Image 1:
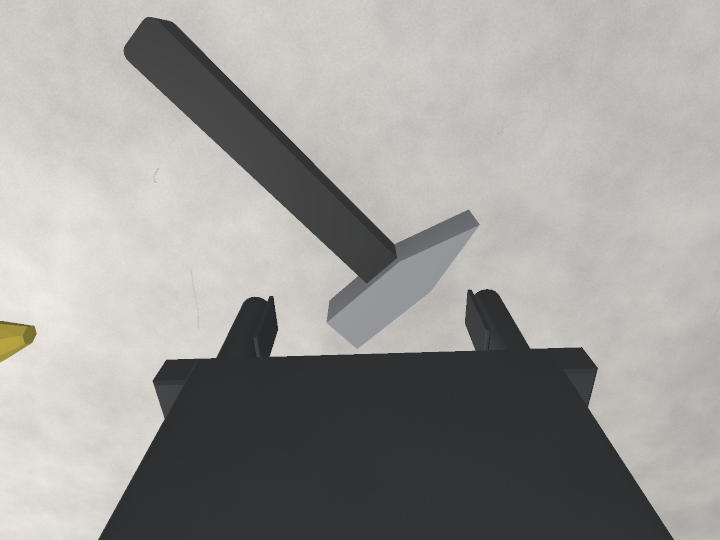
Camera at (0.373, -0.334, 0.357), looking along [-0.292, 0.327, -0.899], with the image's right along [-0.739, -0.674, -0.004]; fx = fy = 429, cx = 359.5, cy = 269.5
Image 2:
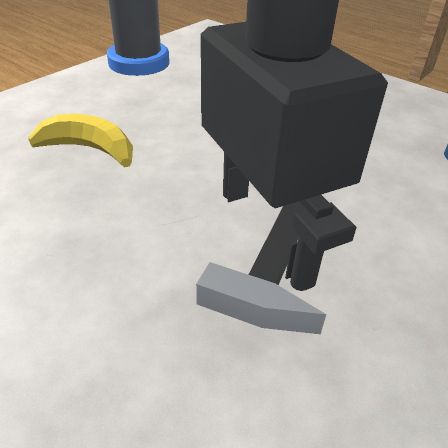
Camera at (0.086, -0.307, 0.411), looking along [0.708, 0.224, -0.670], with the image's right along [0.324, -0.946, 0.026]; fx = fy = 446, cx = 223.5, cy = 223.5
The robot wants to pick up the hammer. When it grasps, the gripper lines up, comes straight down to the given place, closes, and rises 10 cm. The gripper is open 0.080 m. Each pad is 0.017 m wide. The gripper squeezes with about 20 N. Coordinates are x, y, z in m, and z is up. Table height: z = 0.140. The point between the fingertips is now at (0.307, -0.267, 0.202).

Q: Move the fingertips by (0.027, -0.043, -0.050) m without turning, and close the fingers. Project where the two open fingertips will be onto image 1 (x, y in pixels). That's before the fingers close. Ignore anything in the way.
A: (305, 167) and (474, 161)

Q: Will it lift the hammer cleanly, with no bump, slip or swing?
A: No.

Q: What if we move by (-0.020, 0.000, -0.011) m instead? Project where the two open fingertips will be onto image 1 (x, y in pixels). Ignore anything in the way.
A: (315, 324) and (489, 319)

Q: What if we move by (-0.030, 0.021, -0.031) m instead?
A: (308, 340) and (461, 335)

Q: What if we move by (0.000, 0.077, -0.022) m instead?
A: (194, 382) and (345, 378)

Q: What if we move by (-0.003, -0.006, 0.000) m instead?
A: (289, 307) and (480, 301)

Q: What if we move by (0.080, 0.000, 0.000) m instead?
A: (104, 188) and (320, 179)

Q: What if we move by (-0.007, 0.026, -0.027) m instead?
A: (266, 324) and (425, 319)

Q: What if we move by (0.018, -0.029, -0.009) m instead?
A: (289, 230) and (486, 222)

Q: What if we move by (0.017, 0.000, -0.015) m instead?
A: (252, 273) and (433, 267)
